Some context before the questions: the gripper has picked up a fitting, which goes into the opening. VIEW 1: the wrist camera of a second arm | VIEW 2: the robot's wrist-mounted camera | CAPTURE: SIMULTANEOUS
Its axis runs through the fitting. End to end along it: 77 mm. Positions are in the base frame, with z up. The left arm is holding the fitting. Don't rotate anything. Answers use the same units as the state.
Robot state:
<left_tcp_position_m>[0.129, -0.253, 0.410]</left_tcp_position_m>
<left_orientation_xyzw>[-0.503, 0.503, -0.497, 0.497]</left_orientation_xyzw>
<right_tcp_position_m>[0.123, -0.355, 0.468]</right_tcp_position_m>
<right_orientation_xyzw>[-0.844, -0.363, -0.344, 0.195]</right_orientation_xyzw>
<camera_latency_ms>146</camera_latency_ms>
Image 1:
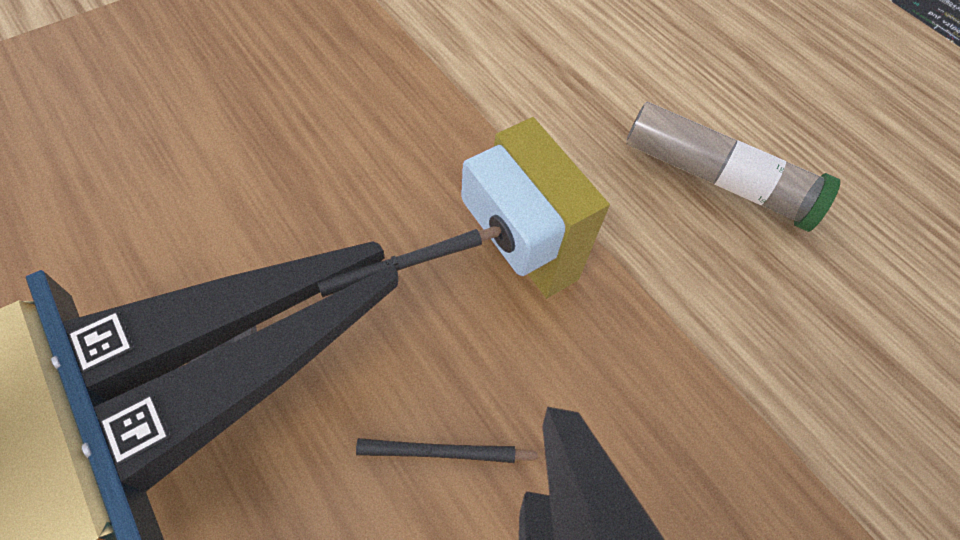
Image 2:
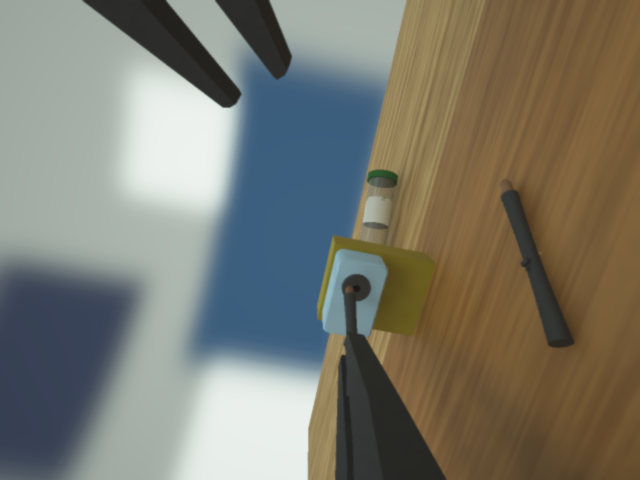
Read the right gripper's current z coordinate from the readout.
0.468

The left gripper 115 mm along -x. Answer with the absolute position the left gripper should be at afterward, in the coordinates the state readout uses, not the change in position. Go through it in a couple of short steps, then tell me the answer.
Now at [0.129, -0.253, 0.410]
Move by [-0.115, 0.000, 0.000]
x: 0.129 - 0.115 = 0.014
y: -0.253 + 0.000 = -0.253
z: 0.410 + 0.000 = 0.410
So: [0.014, -0.253, 0.410]
